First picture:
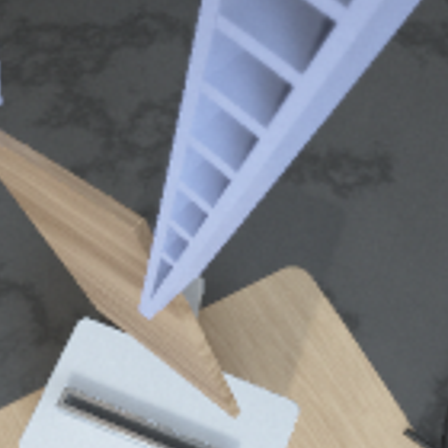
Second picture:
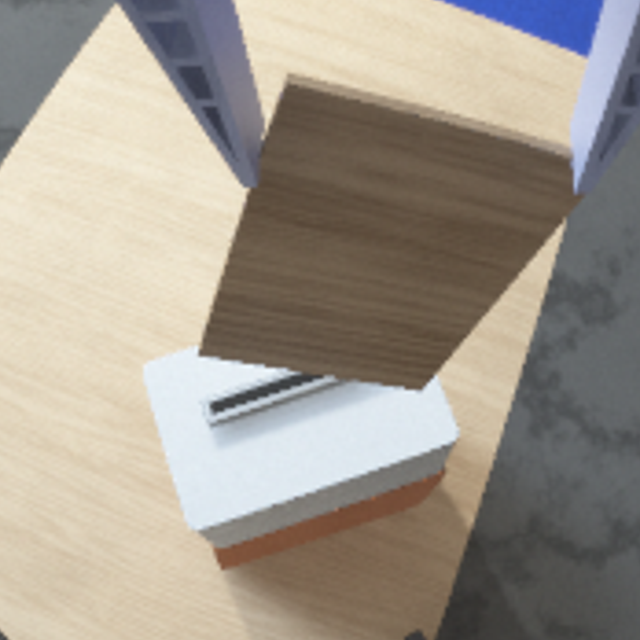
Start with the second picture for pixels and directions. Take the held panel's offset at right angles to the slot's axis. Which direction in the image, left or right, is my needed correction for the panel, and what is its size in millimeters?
Left, 2.7 mm
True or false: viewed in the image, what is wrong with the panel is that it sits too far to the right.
True
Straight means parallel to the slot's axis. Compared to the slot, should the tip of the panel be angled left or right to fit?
Right.
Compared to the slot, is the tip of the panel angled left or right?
Left.
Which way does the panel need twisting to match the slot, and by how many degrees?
Counterclockwise, 22°
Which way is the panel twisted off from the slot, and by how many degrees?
Clockwise, 22°
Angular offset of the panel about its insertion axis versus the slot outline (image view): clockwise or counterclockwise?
clockwise
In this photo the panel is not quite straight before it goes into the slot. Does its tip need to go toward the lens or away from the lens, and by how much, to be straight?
Away from the lens, 7°
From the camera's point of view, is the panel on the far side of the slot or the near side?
The near side
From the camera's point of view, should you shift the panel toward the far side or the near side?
The far side
